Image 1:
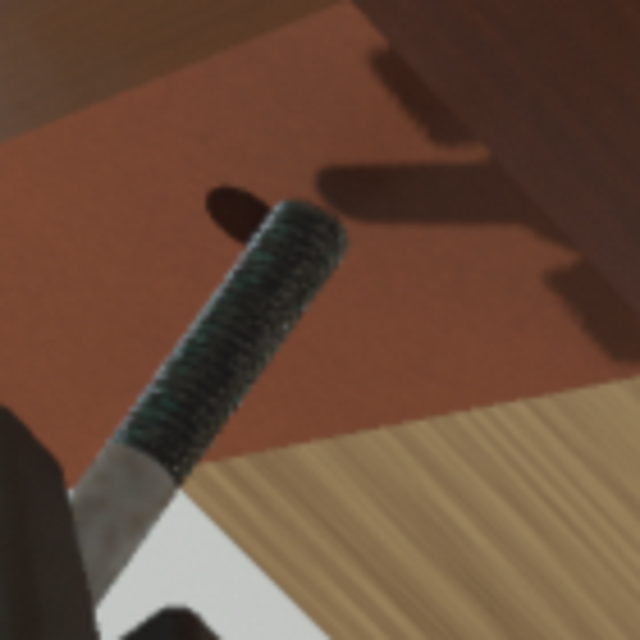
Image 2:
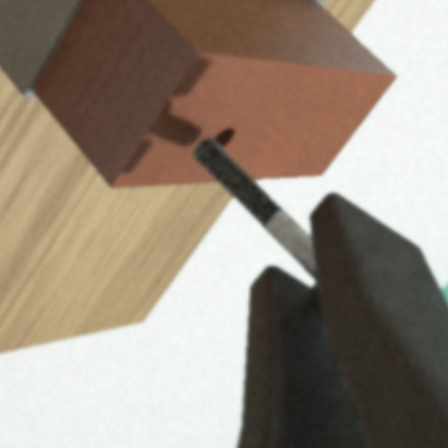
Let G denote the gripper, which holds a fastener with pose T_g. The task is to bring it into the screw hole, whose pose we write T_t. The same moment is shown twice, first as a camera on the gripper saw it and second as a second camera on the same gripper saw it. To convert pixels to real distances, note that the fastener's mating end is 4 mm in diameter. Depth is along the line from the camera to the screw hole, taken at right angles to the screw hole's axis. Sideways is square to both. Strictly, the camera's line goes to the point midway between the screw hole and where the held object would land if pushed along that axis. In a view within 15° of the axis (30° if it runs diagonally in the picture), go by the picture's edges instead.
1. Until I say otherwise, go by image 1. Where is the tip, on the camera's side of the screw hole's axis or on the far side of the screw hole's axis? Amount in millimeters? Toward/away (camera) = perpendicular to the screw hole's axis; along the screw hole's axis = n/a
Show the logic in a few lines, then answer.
Image 1: tip at (315, 224), screw hole at (245, 218)
Image 2: tip at (202, 146), screw hole at (222, 139)
Let g be the gap along the axis, d the offset away from image 1's camera, and s the offset to the right in image 1
s ≈ 2.9 mm
In image 1 it looks -1.6 mm out along the axis: 0.85 g + 0.53 d - 0.01 s = -1.6
In image 2 it looks -2.7 mm across the axis (right is positive): 0.76 d + 0.65 s = -2.7
Solving: g = 1.9 mm, d = -6.0 mm
=> Camera's side, 6.0 mm

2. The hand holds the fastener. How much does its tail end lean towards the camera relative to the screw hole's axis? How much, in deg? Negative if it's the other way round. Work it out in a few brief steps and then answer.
If it were straight, the fastener would be seen about 57° from end-on
It's seen about 61° from end-on
Its tail end leans 61 - 57 = 4° away from the camera, so its tip points towards the camera
=> -4

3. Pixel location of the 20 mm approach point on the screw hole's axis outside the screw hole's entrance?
(33, 521)

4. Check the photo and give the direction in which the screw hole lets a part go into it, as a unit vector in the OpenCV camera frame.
[0.56, -0.72, 0.41]

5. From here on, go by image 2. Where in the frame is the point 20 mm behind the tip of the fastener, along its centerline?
(299, 244)

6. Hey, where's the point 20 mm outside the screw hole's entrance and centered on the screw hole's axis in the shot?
(309, 234)

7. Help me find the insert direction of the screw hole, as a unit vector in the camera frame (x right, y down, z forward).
[-0.61, -0.67, 0.43]

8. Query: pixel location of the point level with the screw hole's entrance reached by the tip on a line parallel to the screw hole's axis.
(194, 137)

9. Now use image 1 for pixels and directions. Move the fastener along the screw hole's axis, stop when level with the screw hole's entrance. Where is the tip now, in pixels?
(335, 195)
